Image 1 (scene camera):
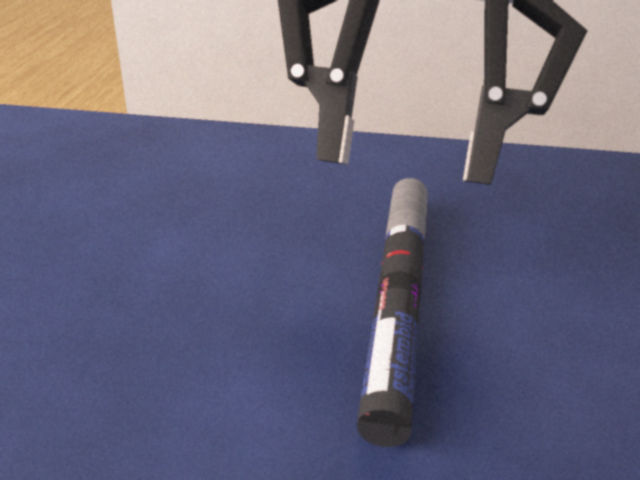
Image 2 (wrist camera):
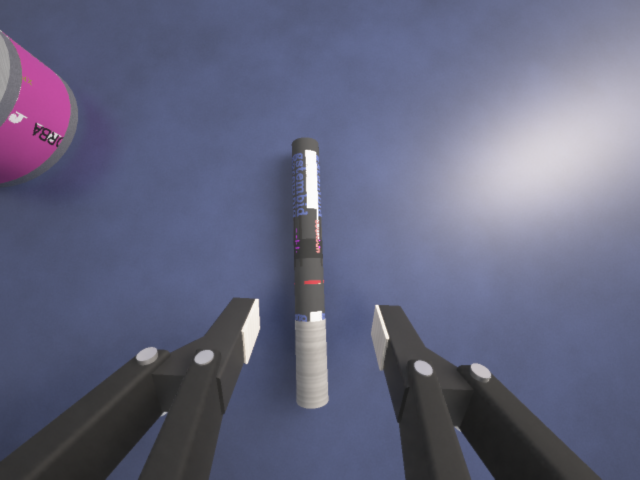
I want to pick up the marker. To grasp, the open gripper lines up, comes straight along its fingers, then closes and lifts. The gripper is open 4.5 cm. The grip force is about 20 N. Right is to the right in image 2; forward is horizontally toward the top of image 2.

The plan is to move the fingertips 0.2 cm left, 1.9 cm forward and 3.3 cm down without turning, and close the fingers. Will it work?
Yes.

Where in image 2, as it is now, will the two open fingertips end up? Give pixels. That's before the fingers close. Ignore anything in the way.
[271, 267] and [354, 272]

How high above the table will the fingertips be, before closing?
1.0 cm

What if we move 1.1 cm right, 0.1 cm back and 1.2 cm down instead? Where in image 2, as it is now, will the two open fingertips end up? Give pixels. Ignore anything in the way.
[289, 311] and [391, 316]

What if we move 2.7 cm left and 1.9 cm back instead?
[186, 364] and [303, 370]
